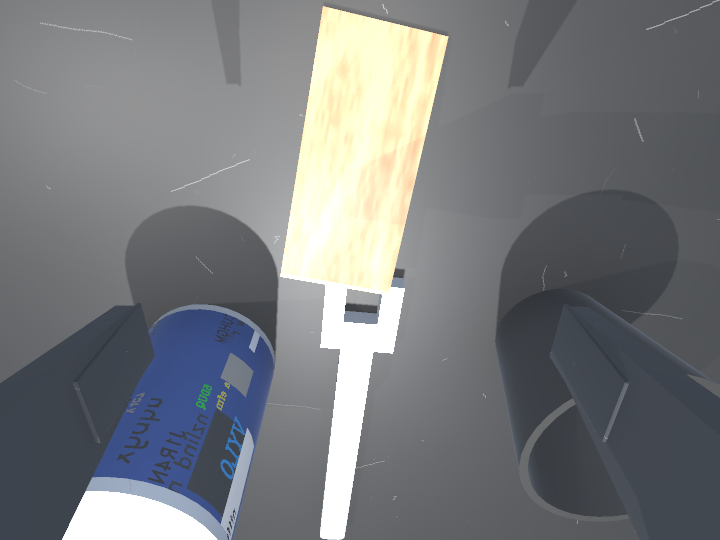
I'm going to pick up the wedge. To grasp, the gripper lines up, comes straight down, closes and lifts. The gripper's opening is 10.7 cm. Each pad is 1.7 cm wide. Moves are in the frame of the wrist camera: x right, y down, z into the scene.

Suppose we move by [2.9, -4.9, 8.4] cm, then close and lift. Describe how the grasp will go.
A finger hits the wedge on the way in.

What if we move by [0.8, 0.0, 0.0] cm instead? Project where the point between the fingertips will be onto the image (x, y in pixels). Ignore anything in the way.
[385, 330]

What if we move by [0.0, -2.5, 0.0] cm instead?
[353, 236]

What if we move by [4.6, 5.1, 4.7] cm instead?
[481, 450]

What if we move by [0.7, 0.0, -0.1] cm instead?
[380, 331]

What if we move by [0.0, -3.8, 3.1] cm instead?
[354, 204]

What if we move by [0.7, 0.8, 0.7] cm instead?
[380, 356]

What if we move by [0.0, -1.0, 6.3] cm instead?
[355, 284]
